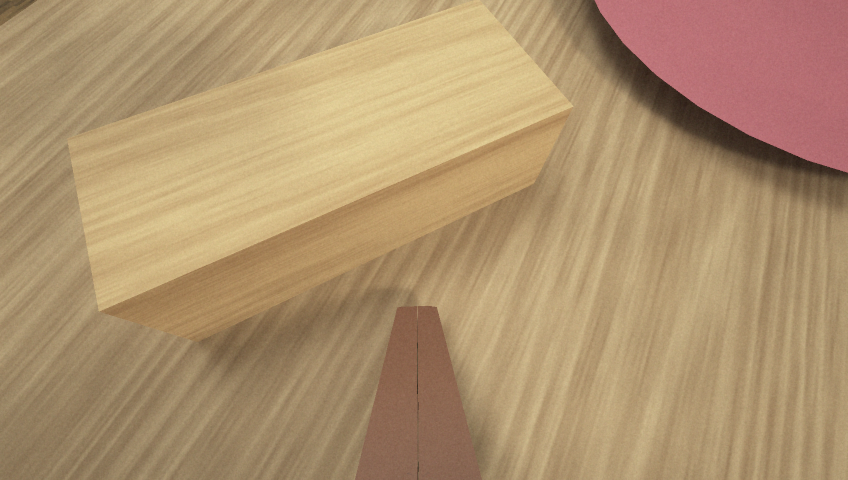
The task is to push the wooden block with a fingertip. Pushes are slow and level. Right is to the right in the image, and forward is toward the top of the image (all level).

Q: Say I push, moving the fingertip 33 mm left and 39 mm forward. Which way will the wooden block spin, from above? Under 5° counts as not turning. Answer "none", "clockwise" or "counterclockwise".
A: clockwise

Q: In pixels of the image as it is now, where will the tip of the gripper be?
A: [318, 199]
